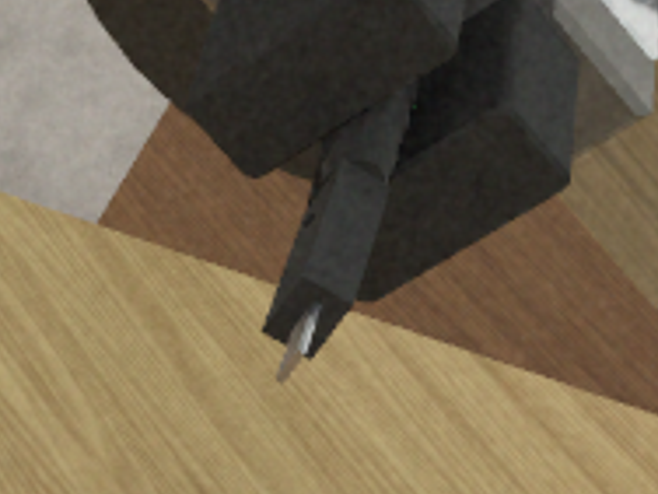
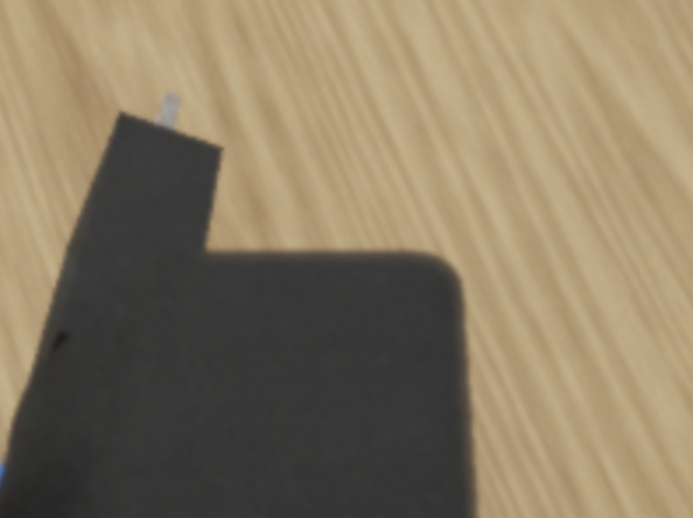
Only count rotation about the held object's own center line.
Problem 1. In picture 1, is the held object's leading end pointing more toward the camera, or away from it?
Toward
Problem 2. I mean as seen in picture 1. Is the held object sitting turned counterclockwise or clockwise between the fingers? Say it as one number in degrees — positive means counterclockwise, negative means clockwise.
22
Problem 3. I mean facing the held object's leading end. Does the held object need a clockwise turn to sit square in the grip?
Yes
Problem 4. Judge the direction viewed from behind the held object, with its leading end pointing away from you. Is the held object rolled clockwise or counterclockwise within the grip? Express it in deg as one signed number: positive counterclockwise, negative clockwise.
-22
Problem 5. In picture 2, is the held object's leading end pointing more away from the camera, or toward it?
Away
